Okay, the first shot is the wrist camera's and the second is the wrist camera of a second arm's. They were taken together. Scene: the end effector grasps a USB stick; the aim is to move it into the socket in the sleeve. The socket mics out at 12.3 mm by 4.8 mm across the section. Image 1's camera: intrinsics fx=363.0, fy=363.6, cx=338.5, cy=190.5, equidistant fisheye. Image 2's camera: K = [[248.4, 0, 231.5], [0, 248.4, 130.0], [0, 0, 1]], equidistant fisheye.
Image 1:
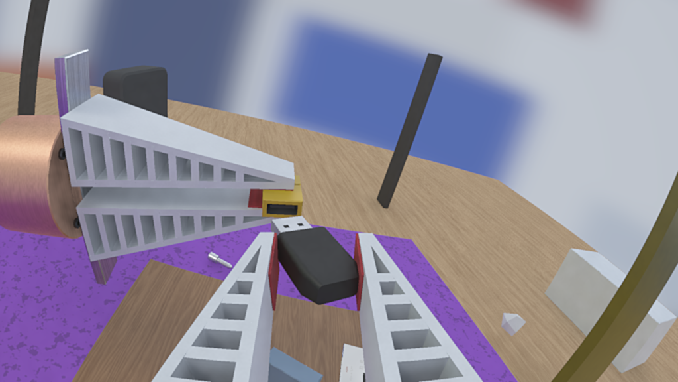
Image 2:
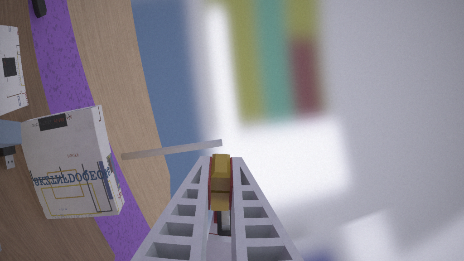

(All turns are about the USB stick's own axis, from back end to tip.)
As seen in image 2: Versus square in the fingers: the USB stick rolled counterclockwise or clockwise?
Counterclockwise
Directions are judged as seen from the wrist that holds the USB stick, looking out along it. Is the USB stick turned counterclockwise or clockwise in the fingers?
Clockwise
